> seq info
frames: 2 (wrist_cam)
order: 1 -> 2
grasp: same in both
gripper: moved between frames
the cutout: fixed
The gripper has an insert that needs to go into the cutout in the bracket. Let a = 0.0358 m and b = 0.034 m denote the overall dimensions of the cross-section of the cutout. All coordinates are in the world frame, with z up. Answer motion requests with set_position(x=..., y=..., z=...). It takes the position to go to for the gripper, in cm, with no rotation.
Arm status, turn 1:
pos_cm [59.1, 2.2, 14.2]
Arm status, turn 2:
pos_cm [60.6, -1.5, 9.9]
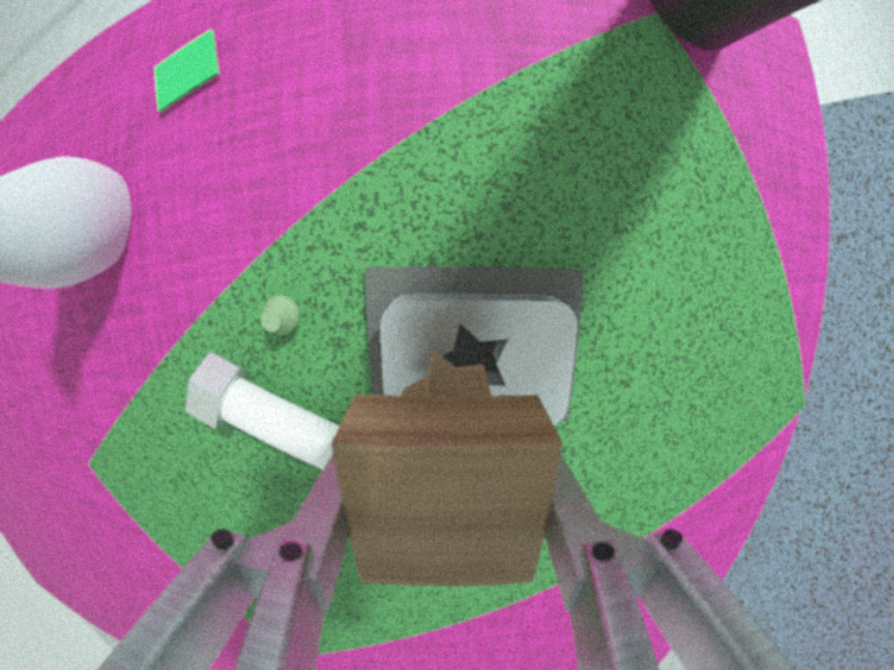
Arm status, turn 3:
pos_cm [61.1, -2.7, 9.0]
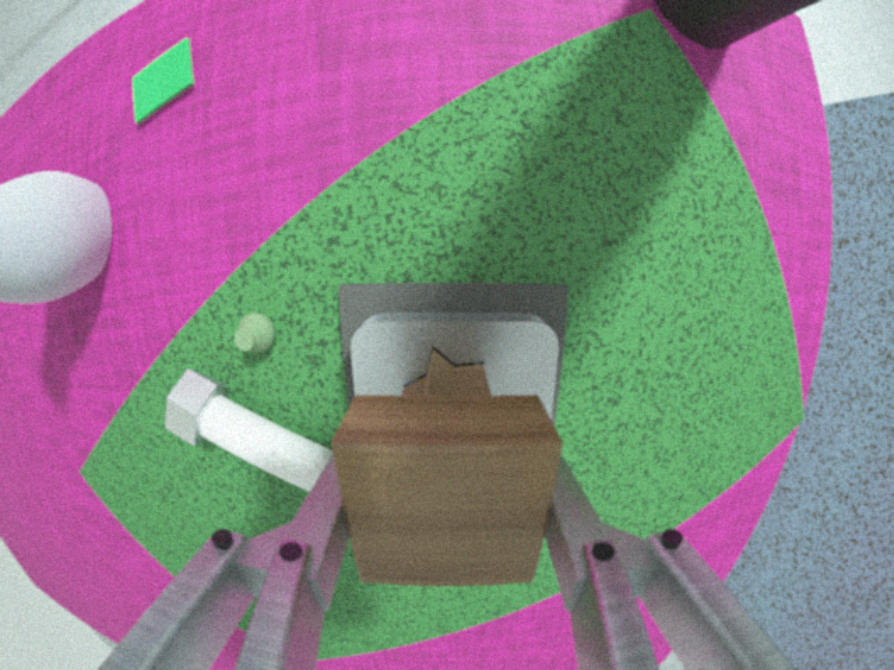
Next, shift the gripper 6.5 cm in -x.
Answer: set_position(x=54.6, y=-2.7, z=9.0)
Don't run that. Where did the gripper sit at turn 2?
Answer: [60.6, -1.5, 9.9]
